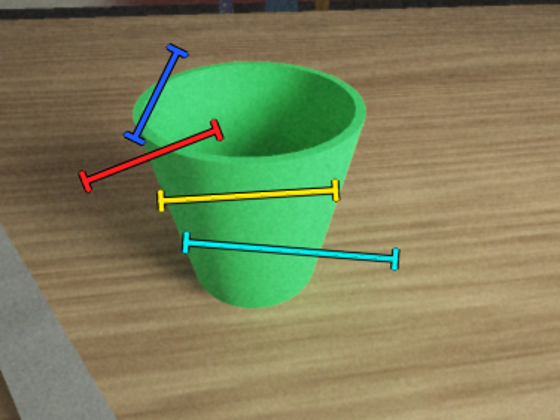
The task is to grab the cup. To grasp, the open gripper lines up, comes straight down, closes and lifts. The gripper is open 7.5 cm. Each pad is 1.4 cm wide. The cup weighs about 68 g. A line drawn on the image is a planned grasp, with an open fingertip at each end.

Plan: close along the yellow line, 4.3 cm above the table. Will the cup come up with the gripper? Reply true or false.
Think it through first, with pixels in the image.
Open fingertips: [161, 200] and [335, 190]
Way in: a finger hits the cup at [138, 120].
Answer: false
